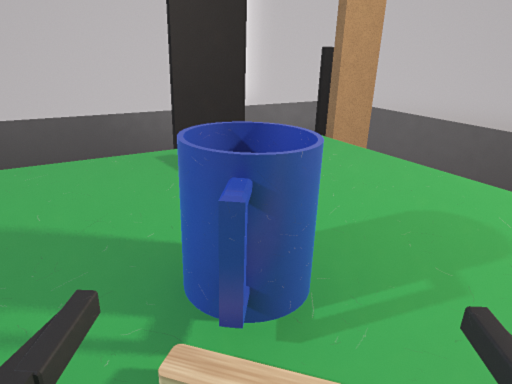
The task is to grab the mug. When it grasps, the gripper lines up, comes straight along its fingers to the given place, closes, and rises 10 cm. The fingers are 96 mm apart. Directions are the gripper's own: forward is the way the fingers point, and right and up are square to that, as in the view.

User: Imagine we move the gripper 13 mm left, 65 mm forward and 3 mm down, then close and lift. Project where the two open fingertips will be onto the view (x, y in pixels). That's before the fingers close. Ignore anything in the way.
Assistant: (132, 211) and (355, 219)

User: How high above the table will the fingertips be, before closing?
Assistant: 84 mm

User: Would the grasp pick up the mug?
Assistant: No

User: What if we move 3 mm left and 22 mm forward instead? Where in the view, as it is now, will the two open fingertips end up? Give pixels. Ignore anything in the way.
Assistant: (118, 258) and (419, 270)

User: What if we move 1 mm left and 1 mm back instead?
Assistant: (94, 303) and (459, 318)

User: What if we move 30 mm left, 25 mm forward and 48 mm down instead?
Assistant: (64, 362) and (320, 374)

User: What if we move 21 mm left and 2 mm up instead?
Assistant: (21, 293) and (382, 308)
